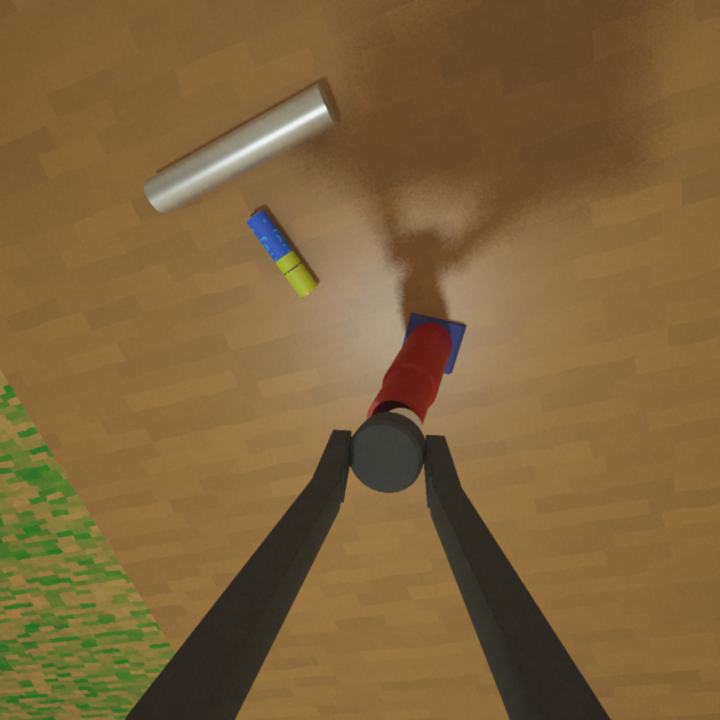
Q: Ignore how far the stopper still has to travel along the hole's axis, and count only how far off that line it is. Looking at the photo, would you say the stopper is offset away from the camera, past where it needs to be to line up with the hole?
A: No
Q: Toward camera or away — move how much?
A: 3.3 mm away from the camera.
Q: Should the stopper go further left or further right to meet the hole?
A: left
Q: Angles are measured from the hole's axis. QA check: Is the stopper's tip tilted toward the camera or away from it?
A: The tip is tilted 9° away from the camera.
